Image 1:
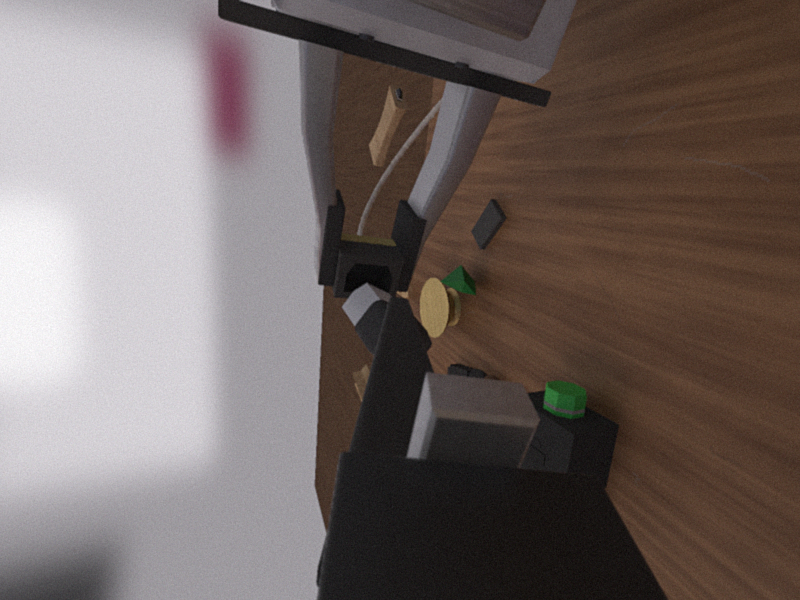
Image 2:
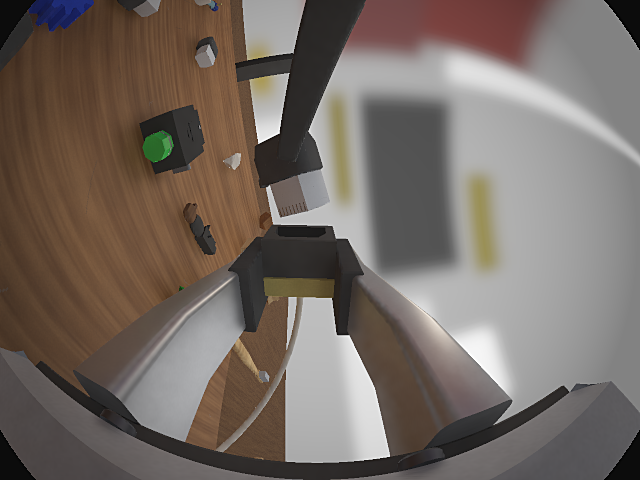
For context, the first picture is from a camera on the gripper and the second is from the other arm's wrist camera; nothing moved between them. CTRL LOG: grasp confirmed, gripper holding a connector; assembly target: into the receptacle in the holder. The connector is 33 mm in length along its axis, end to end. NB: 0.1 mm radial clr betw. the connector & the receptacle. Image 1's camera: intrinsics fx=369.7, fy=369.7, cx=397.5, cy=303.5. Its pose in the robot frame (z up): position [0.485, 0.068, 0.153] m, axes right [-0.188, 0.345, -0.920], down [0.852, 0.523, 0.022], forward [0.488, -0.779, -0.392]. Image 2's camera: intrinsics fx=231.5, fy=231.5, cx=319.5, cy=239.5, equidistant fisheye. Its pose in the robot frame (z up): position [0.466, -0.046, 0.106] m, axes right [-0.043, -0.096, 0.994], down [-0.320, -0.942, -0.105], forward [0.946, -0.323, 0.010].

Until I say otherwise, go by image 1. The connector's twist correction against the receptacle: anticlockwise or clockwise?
The twist correction is anticlockwise.

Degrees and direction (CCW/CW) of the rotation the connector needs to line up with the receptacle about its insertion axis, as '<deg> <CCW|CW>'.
28.1 CCW

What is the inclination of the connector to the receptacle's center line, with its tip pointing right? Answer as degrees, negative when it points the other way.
-14.2

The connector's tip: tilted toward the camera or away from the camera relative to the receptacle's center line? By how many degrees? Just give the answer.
toward, 11.8°

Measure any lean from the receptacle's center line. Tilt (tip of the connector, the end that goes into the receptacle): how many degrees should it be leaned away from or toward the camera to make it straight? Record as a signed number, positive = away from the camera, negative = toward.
11.8°

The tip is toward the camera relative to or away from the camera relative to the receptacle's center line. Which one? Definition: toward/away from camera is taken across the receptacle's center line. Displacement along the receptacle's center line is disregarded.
away

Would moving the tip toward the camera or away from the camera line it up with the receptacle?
toward
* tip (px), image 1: [368, 300]
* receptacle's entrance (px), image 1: [369, 279]
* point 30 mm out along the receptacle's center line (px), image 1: [382, 315]
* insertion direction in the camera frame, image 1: [-0.23, -0.52, 0.82]
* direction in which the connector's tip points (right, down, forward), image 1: [-0.49, -0.58, 0.65]
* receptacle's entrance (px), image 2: [300, 231]
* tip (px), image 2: [302, 210]
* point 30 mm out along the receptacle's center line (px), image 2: [301, 159]
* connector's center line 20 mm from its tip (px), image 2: [289, 166]
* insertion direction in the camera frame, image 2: [-0.03, 0.95, 0.32]
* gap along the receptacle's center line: 8 mm
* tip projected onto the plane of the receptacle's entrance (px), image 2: [302, 227]
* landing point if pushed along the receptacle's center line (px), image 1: [365, 292]

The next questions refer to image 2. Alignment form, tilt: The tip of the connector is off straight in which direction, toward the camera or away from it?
The tip is off straight by 5.3° toward the camera.

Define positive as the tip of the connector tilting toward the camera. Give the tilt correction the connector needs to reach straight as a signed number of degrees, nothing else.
-5.3
